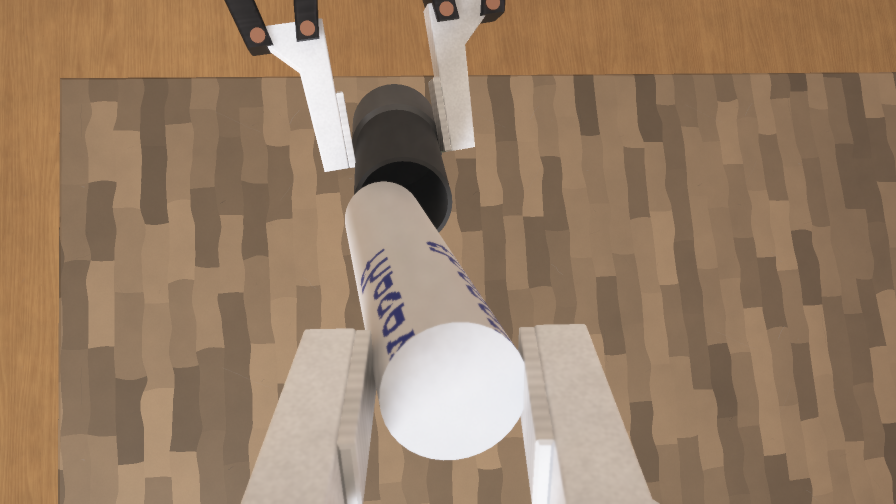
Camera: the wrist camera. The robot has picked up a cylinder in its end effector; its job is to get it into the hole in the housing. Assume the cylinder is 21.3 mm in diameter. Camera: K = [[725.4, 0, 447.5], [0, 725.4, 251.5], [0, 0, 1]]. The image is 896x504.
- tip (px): (383, 219)
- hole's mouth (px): (403, 203)
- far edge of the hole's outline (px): (406, 243)
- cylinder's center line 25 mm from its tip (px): (393, 243)
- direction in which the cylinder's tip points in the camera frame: [-0.18, -0.27, 0.94]
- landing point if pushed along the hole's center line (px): (383, 213)
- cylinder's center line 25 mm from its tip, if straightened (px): (385, 261)
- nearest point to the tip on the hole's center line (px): (403, 209)
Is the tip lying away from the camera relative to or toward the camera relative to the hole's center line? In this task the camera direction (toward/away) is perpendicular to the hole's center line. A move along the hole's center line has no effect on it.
away
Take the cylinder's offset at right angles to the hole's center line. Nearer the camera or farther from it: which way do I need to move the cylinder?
Nearer the camera.
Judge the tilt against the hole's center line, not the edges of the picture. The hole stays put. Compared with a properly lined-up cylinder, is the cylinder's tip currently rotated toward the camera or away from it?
The tip is rotated 11° away from the camera.
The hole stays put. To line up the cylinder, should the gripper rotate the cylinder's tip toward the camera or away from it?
Rotate the tip 11° toward the camera.
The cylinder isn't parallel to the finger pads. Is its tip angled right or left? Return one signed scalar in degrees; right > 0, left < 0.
-10
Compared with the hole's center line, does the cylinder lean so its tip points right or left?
left
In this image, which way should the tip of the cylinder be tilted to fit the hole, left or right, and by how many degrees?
Right, 5 degrees
